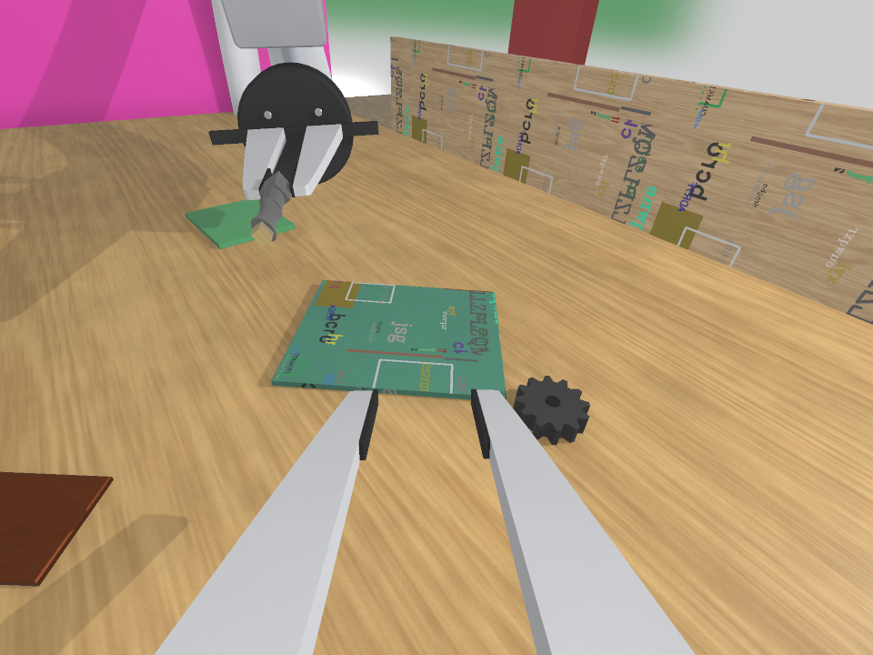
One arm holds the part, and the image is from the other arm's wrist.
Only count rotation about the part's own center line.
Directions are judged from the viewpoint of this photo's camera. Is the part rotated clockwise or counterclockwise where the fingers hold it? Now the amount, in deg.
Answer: 31° counterclockwise
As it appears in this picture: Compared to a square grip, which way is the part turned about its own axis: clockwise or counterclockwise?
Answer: Counterclockwise
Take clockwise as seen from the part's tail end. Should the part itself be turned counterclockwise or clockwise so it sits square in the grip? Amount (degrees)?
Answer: 31° counterclockwise
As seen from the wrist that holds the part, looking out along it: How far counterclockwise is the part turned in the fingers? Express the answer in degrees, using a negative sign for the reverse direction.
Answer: -31
